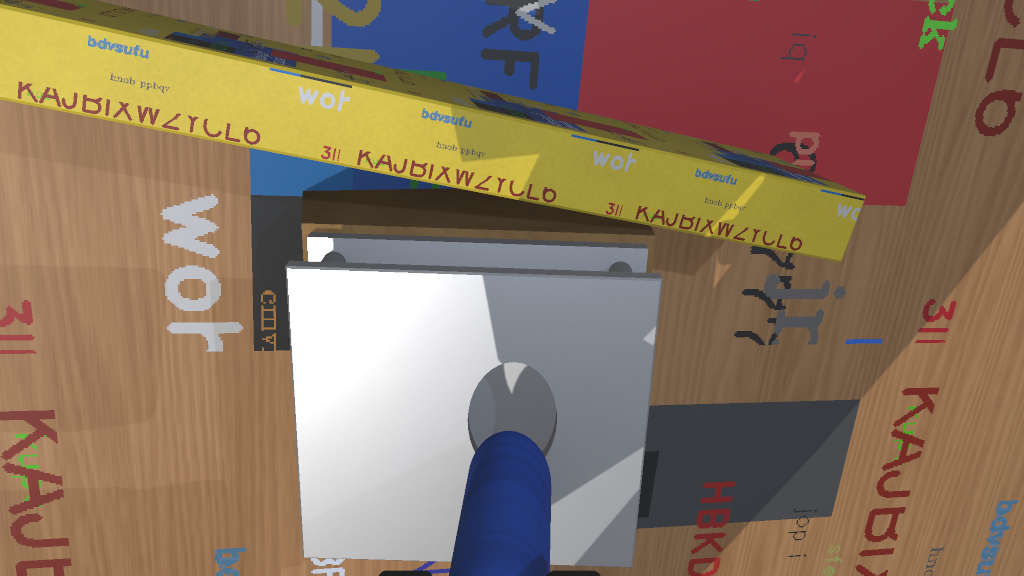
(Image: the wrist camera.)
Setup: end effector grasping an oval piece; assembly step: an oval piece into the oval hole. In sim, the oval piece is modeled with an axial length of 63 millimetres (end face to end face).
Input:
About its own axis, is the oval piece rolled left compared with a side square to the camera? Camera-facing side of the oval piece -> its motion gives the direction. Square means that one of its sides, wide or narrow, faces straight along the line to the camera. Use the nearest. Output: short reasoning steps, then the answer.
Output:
Across its tip, its midline runs from (473, 482) to (546, 484)
Square to the camera, that would run from (473, 479) to (545, 487)
So it's rolled about 5° left
So: yes

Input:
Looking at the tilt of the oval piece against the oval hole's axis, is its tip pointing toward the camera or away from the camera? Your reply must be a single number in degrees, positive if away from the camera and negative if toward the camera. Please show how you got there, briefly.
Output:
Tip at (509, 483)
20 mm back along its center line: (503, 543)
If it were straight, that would be at (509, 545)
The difference has a component of 2.7 px toward the camera
At about 4.58 px/mm, that's 2.7 / 4.58 = 0.6 mm
Its rear end leans asin(0.6 / 20) = 2° that way, so its tip points away from the camera
So: 2

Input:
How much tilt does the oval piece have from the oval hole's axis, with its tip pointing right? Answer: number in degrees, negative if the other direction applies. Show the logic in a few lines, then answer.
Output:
Tip at (509, 483)
20 mm back along its center line: (503, 543)
If it were straight, that would be at (509, 545)
The difference has a component of 5.9 px left
At about 5.51 px/mm, that's 5.9 / 5.51 = 1.1 mm
Its rear end leans asin(1.1 / 20) = 3° that way, so its tip points right
So: 3

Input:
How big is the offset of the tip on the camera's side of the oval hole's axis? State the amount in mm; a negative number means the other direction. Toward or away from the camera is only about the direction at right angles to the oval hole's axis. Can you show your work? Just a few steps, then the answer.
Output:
Tip at (509, 483), oval hole at (512, 421)
Gap along the axis ≈ 3.6 mm
Pushed straight in, it lands at (509, 473)
Its miss has a component of 52.8 px away from the camera
Scale that way ≈ 4.25 px/mm
Offset = 52.8 / 4.25 = 12.4 mm
So: -12.4
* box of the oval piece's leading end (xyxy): [473, 433, 546, 531]
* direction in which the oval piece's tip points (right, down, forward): [0.05, -0.32, 0.94]
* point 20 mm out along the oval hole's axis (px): (512, 476)
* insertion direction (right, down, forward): [0.00, -0.35, 0.94]
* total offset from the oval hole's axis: 12.4 mm
